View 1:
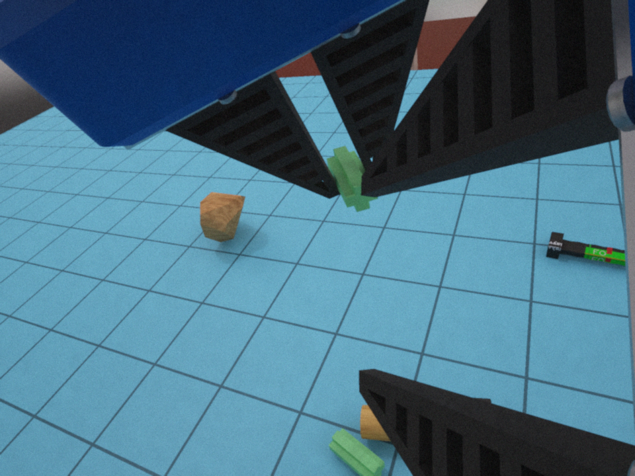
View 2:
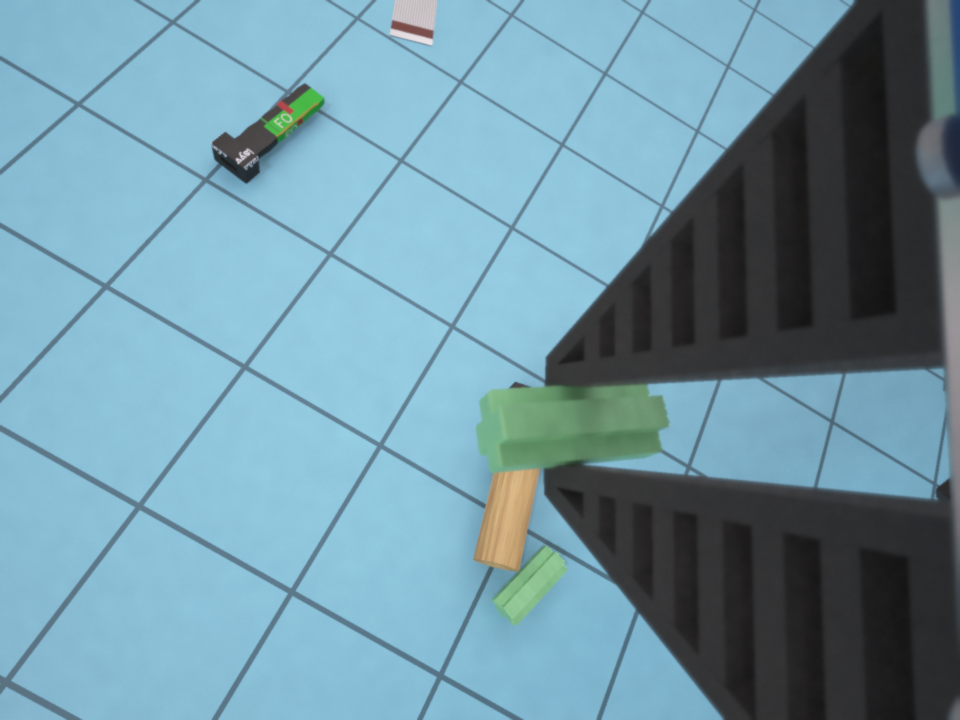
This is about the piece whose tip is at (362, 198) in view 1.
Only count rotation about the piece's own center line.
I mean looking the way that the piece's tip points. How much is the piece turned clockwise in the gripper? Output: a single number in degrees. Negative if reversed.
-14.7

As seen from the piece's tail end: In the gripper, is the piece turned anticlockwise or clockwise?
anticlockwise

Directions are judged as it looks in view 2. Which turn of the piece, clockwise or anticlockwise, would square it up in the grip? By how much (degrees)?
14.7° clockwise

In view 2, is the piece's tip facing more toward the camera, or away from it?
away
